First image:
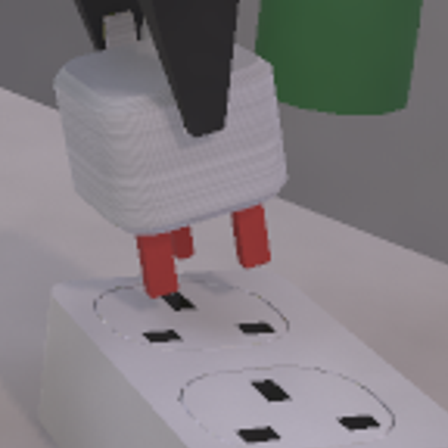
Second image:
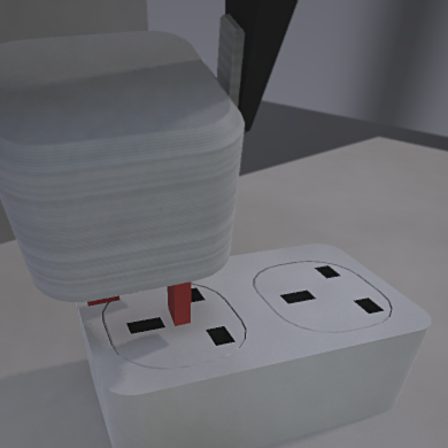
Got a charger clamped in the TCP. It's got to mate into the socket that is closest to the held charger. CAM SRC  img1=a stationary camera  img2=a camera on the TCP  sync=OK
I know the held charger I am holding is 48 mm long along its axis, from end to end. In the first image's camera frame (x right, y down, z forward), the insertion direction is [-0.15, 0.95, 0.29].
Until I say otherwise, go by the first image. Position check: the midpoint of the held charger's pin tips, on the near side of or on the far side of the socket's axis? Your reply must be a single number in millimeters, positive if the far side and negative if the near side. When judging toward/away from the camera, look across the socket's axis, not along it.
10.2
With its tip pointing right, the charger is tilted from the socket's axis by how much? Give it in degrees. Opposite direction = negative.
15
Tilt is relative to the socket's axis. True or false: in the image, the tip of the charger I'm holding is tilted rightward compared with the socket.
True
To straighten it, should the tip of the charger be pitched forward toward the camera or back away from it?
The tip should be pitched forward toward the camera.
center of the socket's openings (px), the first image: [191, 314]
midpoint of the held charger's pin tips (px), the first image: [192, 264]
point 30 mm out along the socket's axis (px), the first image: [207, 185]
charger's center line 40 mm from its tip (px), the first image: [165, 95]
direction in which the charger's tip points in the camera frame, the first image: [0.11, 0.93, 0.36]
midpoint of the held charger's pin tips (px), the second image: [132, 293]
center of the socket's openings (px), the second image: [172, 320]
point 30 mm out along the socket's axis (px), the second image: [167, 204]
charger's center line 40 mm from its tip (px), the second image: [109, 128]
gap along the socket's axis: 7.9 mm
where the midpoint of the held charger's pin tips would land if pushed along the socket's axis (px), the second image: [134, 319]
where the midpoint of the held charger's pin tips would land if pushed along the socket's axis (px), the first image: [188, 296]
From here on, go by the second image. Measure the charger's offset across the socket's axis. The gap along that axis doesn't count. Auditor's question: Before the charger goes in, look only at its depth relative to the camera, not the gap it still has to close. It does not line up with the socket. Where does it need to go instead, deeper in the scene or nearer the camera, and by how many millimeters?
Nearer the camera, 1.4 mm
